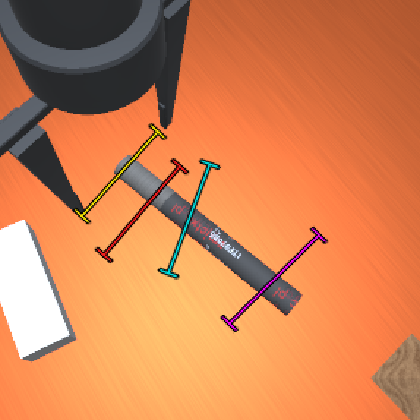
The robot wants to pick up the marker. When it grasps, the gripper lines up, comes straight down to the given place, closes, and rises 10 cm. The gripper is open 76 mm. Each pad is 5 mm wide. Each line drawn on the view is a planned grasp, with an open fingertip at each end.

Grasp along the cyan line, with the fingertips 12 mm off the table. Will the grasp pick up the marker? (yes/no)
no
